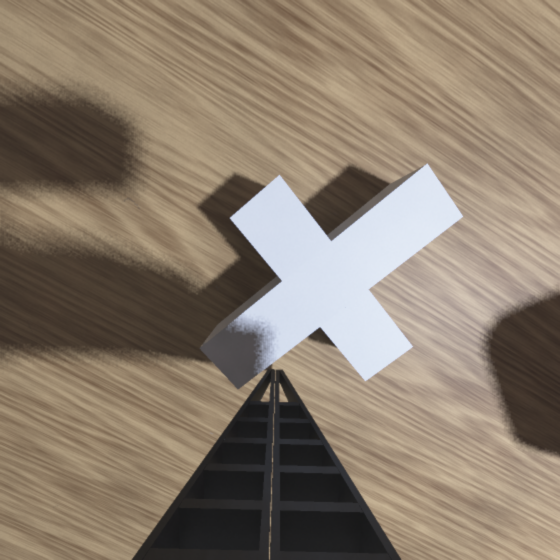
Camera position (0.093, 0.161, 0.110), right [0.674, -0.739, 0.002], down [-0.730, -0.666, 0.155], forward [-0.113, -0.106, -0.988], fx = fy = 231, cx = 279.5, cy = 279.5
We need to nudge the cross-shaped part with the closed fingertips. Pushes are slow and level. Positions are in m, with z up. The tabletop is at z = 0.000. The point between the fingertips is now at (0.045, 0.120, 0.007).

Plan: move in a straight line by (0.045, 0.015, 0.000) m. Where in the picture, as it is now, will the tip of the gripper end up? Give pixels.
(317, 285)

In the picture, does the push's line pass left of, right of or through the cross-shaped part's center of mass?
Through it

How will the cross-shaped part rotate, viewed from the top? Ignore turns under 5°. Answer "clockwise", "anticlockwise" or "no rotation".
no rotation
